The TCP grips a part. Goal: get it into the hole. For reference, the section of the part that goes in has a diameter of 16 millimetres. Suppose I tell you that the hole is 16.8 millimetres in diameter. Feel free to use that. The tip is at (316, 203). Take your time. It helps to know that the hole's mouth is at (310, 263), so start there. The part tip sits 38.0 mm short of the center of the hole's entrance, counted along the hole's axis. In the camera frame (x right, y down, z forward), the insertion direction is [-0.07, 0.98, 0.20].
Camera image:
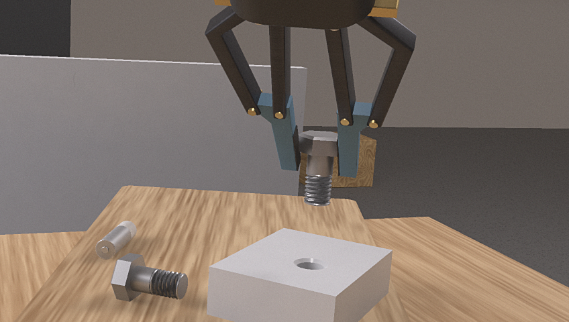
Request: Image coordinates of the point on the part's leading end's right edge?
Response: (329, 204)

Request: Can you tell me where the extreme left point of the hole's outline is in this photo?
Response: (296, 262)

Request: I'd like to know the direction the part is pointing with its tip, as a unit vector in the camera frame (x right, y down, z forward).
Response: [-0.07, 0.98, 0.20]

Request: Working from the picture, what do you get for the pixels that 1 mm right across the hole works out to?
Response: 1.7

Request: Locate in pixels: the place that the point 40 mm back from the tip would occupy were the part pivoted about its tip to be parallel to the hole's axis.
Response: (322, 136)
